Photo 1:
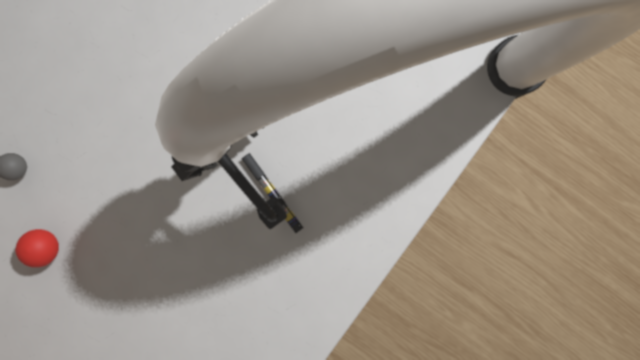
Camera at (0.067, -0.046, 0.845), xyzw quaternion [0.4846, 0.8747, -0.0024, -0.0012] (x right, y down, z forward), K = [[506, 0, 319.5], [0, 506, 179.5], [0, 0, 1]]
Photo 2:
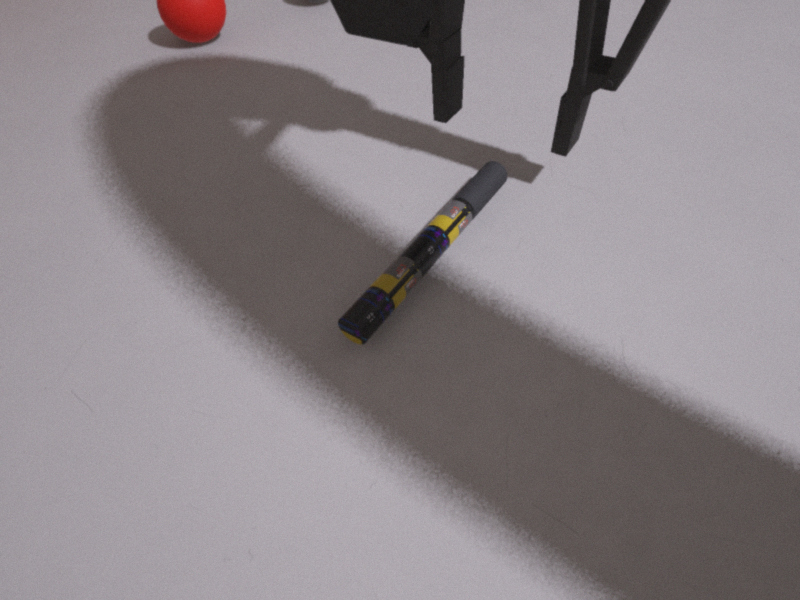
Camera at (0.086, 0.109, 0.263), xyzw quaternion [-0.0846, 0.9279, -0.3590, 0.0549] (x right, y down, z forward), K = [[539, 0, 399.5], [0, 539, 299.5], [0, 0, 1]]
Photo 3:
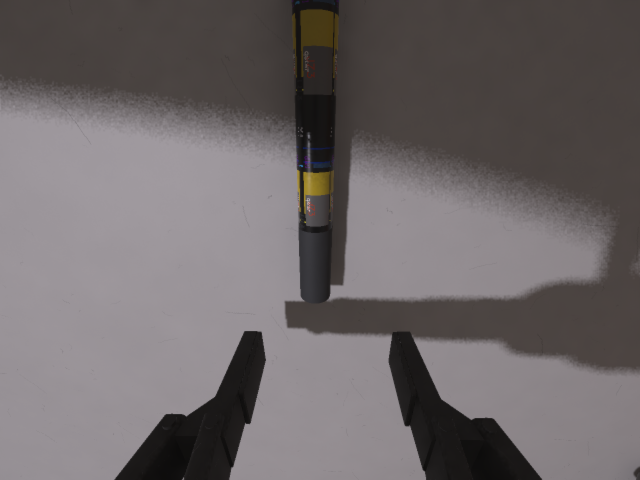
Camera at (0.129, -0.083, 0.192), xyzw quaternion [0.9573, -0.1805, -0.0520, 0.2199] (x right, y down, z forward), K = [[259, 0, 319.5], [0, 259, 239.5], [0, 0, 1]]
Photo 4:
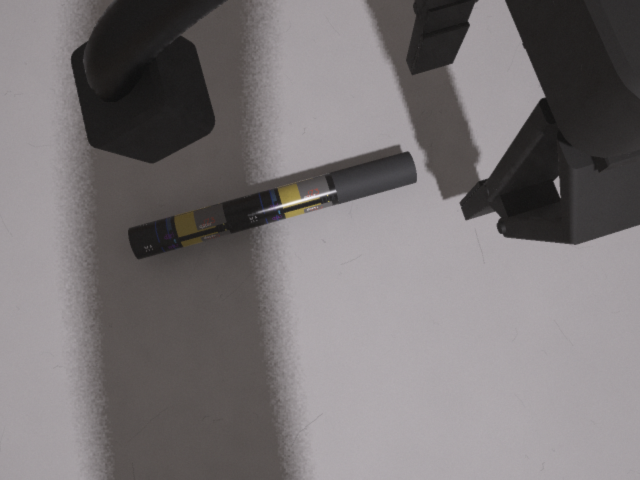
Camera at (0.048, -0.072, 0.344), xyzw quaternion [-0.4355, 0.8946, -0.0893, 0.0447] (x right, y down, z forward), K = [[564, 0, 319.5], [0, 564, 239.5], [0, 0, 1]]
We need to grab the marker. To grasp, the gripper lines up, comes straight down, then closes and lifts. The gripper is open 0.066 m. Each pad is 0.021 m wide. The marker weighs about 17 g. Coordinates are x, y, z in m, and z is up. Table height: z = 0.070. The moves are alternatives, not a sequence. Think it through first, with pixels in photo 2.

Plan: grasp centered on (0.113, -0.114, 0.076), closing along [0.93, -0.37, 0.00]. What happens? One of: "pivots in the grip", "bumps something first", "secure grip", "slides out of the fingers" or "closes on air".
Open fingertips: (396, 206) and (504, 246)
Their height above the table: 0.006 m
Way in: clear.
The fingers overlap it by 0.010 m from their tips.
Width at the pads: 0.015 m
Once gripped, the pads press on it head-on.
Weight: about 17 g
Center of mass: (433, 241), 0.017 m horizontally from the middle of where it's gripped
The pads can hold that.
Answer: secure grip

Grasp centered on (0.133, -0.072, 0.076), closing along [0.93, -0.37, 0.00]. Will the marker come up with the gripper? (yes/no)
Open fingertips: (342, 255) and (455, 303)
Their height above the table: 0.006 m
Way in: clear.
The fingers overlap it by 0.010 m from their tips.
Width at the pads: 0.016 m
Once gripped, the pads press on it head-on.
Weight: about 17 g
Center of mass: (433, 241), 0.031 m horizontally from the middle of where it's gripped
The pads can hold that.
Answer: yes

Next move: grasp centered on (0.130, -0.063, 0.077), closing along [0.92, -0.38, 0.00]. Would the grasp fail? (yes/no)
Open fingertips: (342, 263) and (457, 316)
Their height above the table: 0.007 m
Way in: clear.
The fingers overlap it by 0.009 m from their tips.
Width at the pads: 0.016 m
Once gripped, the pads press on it head-on.
Weight: about 17 g
Center of mass: (433, 241), 0.038 m horizontally from the middle of where it's gripped
The pads can hold that.
Answer: no

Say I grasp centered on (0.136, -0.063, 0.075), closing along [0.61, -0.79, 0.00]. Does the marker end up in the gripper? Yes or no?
Open fingertips: (358, 251) and (416, 339)
Their height above the table: 0.005 m
Way in: clear.
The fingers overlap it by 0.012 m from their tips.
Width at the pads: 0.028 m
Once gripped, the pads press on it head-on.
Weight: about 17 g
Center of mass: (433, 241), 0.043 m horizontally from the middle of where it's gripped
The pads can hold that.
Answer: Yes

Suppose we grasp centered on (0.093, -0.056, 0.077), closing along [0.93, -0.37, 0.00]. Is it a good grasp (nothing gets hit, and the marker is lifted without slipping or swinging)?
Open fingertips: (412, 284) and (541, 339)
Their height above the table: 0.007 m
Way in: a finger hits the marker at (388, 278).
Answer: No

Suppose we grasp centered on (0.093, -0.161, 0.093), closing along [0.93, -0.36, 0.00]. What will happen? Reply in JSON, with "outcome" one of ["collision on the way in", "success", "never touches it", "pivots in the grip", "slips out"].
Open fingertips: (443, 138) and (550, 169)
Their height above the table: 0.023 m
Way in: clear.
Between the pads: nothing. They close 0.007 m short of it.
Answer: {"outcome": "never touches it"}
